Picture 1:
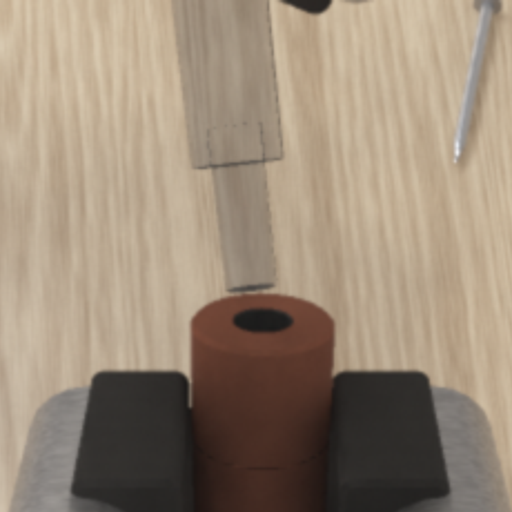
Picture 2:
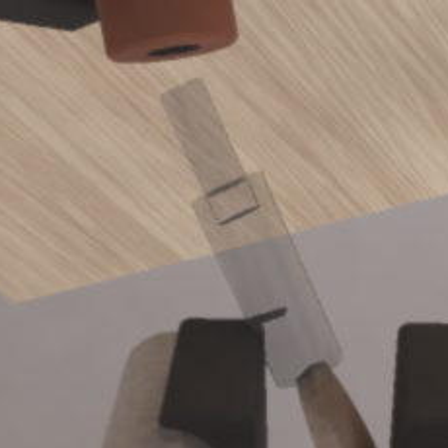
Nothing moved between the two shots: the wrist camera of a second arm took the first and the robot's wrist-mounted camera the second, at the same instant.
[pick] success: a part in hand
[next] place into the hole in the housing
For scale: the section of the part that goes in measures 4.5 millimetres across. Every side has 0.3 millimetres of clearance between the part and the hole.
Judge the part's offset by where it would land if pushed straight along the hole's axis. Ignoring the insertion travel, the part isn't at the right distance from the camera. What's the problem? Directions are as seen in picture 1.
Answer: It's too close to the camera.

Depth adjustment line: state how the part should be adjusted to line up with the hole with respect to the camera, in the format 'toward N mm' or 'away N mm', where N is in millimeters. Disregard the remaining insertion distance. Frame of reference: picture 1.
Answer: away 1.0 mm

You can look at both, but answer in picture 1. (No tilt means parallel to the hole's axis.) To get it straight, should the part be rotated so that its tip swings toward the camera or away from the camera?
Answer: Away from the camera

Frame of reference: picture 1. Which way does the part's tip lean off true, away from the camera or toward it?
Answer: Toward

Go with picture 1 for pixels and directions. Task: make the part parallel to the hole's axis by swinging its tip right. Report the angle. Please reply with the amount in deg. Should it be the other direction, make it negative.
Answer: -7

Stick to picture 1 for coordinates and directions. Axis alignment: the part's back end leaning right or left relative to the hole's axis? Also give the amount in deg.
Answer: left, 7 degrees

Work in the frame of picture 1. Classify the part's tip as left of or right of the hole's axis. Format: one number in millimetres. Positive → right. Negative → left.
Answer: -1.0

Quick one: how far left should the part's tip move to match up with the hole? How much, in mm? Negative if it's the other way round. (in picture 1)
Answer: -1.0
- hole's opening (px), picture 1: [262, 320]
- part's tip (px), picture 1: [251, 288]
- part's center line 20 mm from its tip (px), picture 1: [223, 34]
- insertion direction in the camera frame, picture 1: [-0.01, 0.83, 0.56]
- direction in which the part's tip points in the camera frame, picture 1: [0.11, 0.94, 0.32]
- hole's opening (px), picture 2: [173, 50]
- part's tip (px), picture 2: [179, 86]
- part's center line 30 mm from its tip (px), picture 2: [308, 366]
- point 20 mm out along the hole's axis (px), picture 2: [211, 262]
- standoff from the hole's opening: 3.4 mm
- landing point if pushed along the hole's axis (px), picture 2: [173, 48]
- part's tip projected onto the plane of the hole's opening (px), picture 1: [251, 325]
